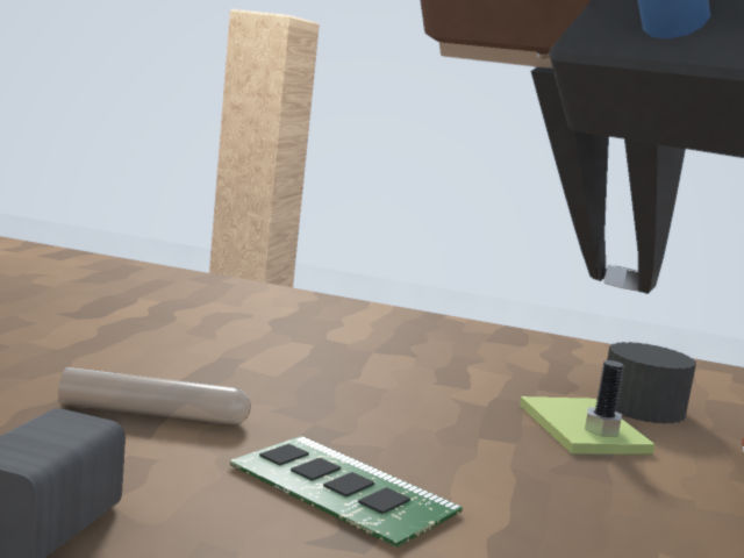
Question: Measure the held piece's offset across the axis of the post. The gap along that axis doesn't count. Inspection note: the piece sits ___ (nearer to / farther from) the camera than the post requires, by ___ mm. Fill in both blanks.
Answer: Nearer to, 19.8 mm
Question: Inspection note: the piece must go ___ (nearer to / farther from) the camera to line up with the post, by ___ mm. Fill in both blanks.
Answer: Farther from, 19.8 mm
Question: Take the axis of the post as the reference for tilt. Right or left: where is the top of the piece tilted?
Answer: right
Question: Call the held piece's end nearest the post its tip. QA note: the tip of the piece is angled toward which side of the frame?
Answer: Left
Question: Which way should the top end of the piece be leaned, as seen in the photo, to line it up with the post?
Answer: Left
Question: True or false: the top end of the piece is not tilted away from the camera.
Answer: False
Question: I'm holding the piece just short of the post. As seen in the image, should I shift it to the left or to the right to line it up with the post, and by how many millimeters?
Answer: To the right, 2.0 mm
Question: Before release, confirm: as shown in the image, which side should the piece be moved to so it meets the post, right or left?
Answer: Right
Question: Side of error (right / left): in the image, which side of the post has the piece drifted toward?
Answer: Left
